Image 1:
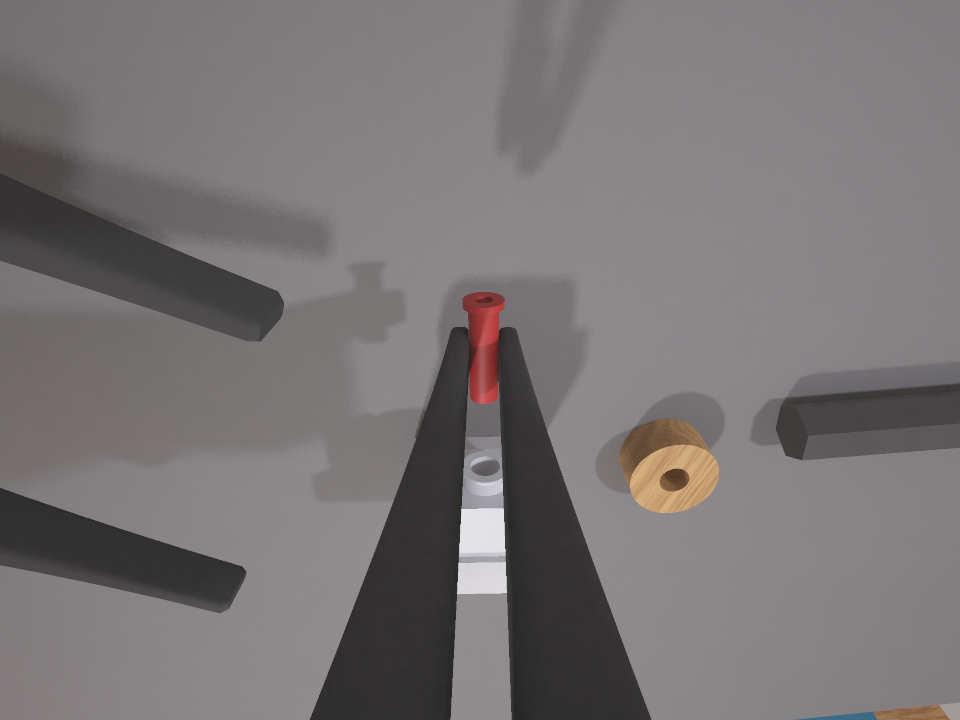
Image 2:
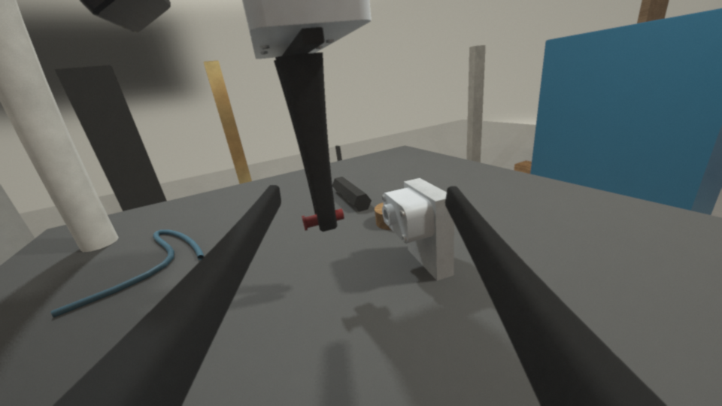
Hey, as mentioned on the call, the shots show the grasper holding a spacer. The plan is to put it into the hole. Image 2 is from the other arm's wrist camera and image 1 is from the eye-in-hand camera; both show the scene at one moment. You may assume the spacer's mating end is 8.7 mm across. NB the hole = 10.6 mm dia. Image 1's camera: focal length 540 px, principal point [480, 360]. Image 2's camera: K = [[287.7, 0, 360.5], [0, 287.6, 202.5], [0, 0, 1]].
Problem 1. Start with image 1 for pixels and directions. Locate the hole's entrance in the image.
[485, 466]
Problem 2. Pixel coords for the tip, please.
[483, 395]
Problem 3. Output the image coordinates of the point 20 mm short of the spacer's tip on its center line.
[483, 337]
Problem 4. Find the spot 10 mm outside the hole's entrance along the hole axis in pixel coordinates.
[485, 443]
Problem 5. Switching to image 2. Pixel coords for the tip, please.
[342, 213]
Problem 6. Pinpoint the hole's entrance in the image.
[385, 215]
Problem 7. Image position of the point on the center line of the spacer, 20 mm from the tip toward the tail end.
[318, 219]
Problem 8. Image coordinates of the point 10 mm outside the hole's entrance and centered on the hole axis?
[374, 218]
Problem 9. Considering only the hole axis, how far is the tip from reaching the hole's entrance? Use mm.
36.8 mm
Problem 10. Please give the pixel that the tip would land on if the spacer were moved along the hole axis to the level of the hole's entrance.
[385, 203]
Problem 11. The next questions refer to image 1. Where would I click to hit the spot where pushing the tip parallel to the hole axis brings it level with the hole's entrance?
[483, 487]
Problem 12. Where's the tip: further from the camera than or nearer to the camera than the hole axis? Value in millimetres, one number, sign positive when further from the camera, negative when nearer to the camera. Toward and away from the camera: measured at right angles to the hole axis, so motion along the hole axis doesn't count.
-11.4
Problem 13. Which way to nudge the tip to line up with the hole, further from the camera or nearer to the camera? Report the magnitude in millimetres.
11.4 mm further
